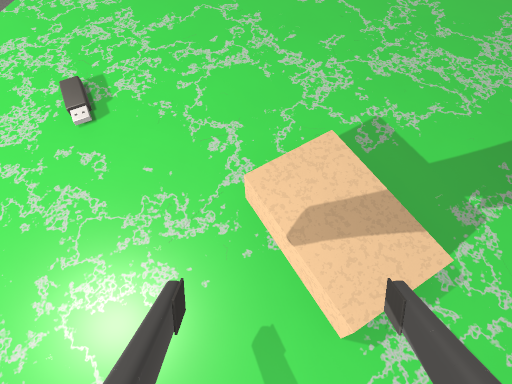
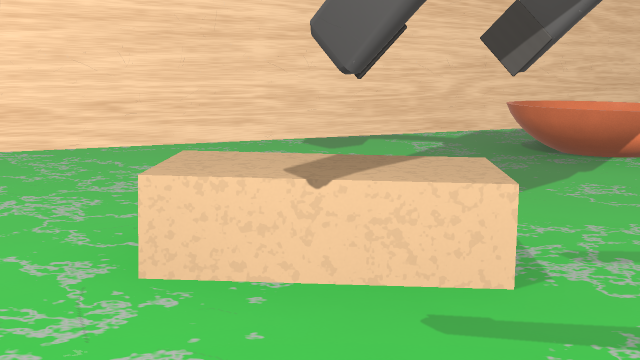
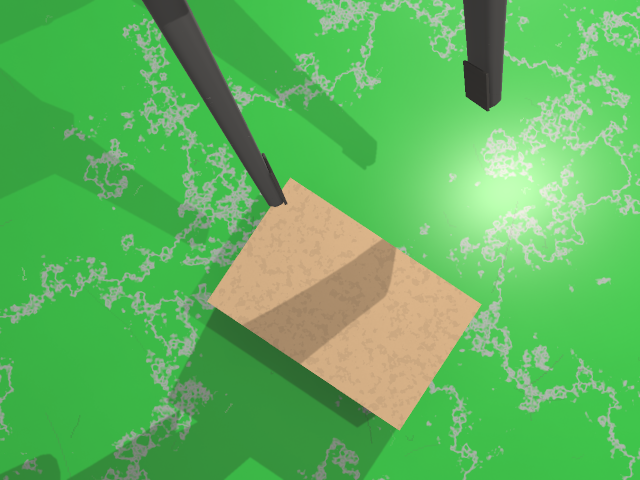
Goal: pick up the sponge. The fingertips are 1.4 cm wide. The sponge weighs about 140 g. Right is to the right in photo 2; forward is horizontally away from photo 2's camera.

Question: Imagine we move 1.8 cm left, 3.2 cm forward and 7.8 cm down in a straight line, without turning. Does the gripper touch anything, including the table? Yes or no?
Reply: Yes
